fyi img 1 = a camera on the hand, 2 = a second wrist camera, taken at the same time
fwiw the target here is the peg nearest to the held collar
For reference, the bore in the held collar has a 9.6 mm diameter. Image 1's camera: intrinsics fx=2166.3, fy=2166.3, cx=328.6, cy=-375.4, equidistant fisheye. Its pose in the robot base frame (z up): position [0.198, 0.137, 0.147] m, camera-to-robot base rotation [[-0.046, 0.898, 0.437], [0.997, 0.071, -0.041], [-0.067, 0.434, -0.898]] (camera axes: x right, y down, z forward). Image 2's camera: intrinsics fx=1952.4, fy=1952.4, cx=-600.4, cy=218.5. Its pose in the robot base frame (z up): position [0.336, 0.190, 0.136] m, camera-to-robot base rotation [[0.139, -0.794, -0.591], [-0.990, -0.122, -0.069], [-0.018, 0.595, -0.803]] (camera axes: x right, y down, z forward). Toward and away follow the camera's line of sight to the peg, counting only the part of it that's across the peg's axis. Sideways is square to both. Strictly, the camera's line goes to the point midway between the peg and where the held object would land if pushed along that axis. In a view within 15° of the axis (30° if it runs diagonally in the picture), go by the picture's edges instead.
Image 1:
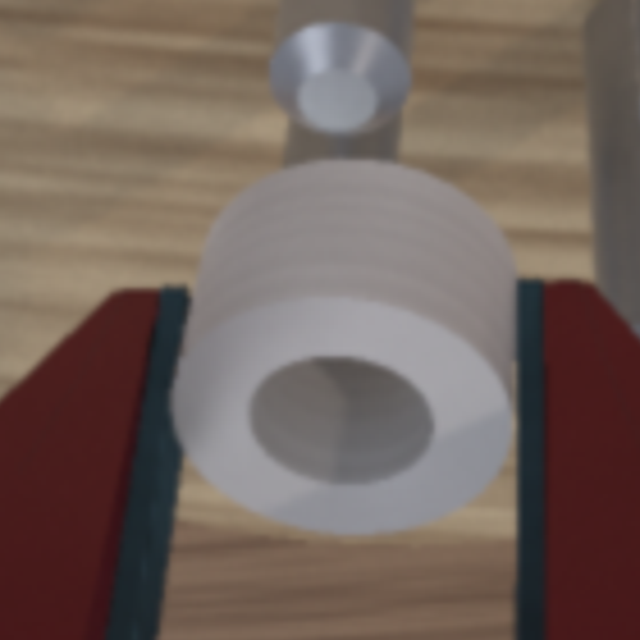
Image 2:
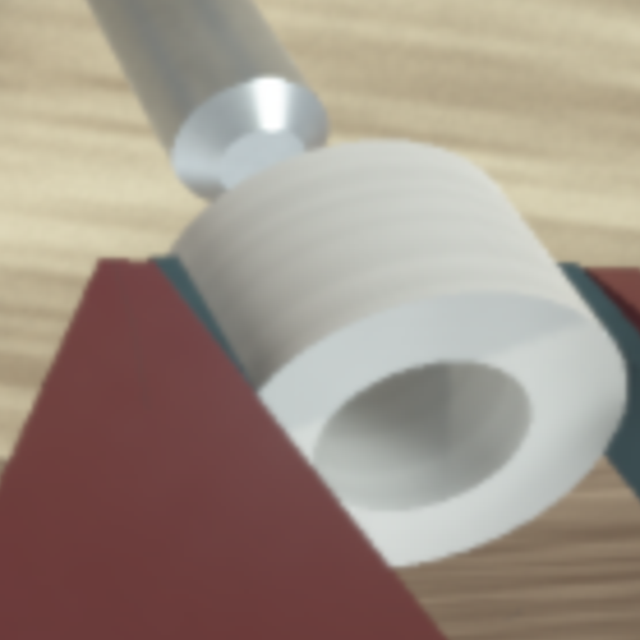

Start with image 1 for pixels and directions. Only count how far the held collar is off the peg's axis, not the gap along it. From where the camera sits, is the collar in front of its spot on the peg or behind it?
behind
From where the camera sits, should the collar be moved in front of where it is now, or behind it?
in front
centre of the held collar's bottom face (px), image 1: (359, 278)
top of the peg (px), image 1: (337, 100)
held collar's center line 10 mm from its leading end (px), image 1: (343, 403)
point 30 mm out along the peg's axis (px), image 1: (298, 471)
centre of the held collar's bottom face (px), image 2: (325, 278)
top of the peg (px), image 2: (261, 163)
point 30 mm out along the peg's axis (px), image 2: (491, 552)
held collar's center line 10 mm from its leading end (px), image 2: (408, 417)
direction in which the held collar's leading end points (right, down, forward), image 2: [-0.01, -0.62, 0.79]
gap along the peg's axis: 13.4 mm
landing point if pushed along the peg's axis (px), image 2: (238, 129)
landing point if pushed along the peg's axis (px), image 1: (372, 128)
